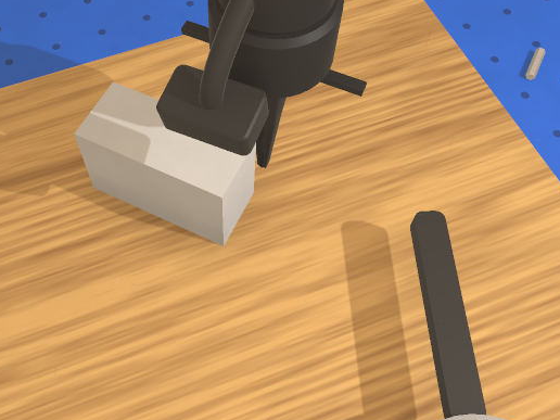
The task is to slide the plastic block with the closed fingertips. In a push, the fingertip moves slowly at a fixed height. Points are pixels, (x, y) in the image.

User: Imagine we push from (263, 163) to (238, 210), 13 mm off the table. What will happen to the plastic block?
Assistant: It slides, and turns clockwise by about 25° (seen from above).
